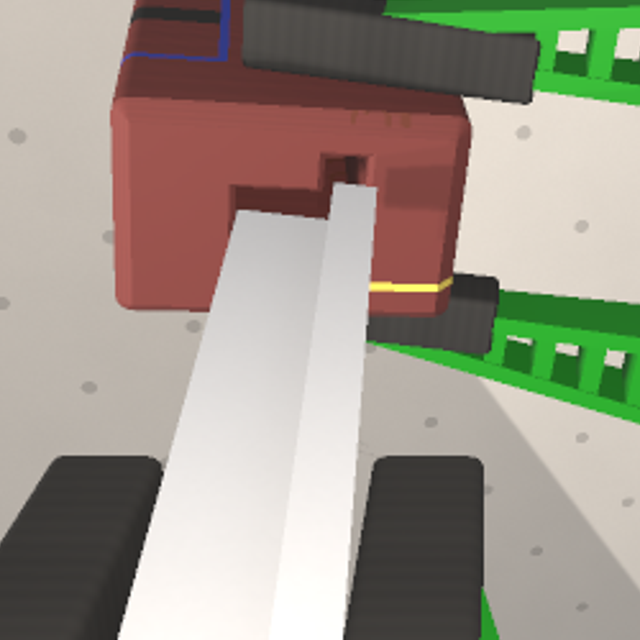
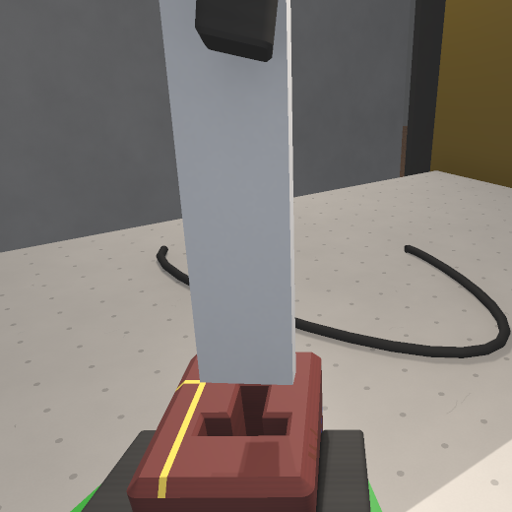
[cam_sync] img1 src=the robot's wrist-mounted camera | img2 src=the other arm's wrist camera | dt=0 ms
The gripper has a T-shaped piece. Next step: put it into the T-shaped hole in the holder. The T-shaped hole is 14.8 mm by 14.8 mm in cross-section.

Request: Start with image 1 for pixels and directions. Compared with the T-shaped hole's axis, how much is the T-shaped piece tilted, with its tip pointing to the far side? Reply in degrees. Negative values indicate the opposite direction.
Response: 2
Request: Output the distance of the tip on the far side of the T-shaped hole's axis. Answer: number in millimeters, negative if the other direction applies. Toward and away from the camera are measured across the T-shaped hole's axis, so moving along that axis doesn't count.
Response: -2.0
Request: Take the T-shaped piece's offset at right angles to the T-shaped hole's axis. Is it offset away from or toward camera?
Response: Toward
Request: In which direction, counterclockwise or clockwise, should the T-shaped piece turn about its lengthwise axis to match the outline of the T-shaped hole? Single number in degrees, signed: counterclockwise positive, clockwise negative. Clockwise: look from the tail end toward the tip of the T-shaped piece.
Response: 1
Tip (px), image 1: (303, 238)
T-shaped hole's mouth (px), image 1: (300, 213)
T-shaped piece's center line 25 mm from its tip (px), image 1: (280, 369)
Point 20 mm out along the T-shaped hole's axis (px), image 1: (306, 309)
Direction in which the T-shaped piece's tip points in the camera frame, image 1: [-0.06, -0.51, 0.86]
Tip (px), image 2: (254, 363)
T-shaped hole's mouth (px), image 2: (248, 406)
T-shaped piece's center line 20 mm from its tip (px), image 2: (248, 245)
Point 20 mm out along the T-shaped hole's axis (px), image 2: (235, 304)
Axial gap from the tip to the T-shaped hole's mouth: 9.0 mm
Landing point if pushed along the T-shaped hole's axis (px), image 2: (259, 406)
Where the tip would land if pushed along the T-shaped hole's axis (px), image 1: (301, 198)
